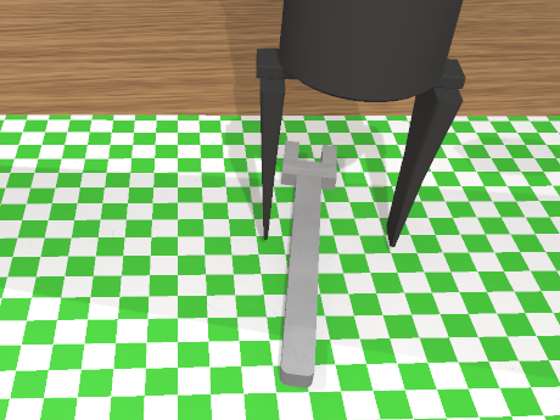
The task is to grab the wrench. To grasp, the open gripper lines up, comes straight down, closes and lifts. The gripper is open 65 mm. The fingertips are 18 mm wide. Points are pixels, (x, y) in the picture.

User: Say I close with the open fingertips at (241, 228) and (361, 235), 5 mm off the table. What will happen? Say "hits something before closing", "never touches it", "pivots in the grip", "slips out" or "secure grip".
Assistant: secure grip
